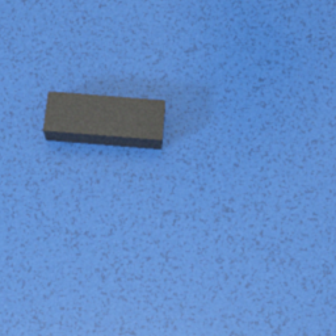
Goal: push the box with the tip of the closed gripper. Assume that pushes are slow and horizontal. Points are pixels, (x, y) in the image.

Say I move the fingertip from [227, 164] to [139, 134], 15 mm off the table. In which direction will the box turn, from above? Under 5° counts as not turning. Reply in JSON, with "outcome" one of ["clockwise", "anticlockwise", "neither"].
{"outcome": "neither"}
